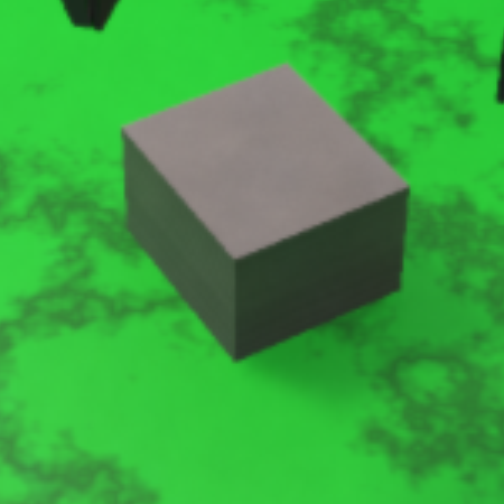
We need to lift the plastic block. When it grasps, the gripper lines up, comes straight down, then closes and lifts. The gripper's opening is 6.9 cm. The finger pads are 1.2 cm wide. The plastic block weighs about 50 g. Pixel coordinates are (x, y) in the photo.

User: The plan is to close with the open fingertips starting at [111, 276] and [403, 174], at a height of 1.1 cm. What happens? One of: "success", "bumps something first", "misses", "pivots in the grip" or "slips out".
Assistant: success
